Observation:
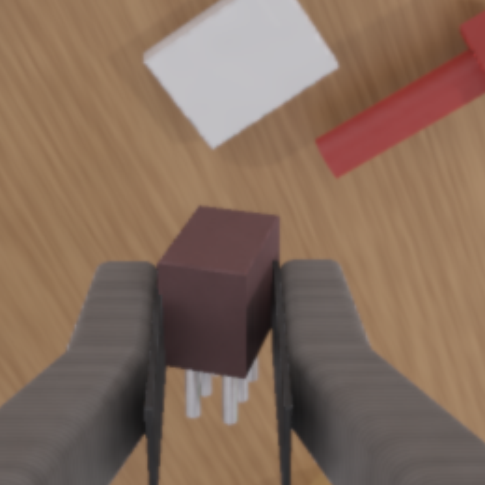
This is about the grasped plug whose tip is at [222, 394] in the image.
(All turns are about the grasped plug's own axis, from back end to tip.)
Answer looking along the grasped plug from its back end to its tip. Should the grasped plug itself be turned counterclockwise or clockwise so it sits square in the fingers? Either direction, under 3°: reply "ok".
counterclockwise
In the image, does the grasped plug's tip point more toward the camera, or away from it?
away
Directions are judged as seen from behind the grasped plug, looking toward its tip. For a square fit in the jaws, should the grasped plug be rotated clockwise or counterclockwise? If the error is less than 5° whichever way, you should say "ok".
counterclockwise
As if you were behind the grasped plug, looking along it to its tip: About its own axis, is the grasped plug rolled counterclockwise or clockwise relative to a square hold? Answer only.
clockwise
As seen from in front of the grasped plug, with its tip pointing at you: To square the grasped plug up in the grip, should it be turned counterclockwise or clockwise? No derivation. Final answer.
clockwise
